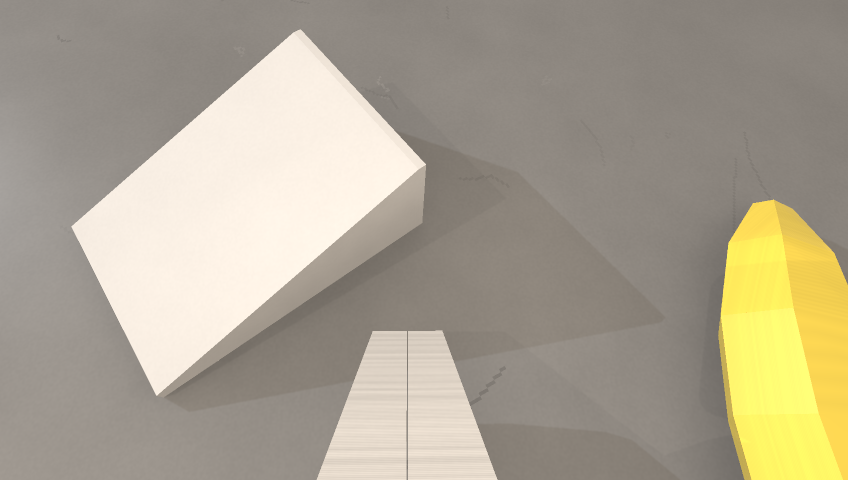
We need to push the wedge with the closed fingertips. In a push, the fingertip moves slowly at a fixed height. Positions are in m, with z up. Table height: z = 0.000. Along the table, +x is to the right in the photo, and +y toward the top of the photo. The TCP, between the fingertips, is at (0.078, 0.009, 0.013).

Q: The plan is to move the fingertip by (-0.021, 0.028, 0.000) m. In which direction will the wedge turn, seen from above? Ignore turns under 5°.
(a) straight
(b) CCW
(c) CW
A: a

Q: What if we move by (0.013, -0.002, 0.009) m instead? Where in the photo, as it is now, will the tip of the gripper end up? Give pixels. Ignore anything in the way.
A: (476, 361)

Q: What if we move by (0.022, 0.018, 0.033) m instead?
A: (549, 197)

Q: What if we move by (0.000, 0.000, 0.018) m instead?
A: (405, 337)

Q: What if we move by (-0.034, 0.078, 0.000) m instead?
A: (287, 70)

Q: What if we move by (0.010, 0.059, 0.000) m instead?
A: (451, 129)
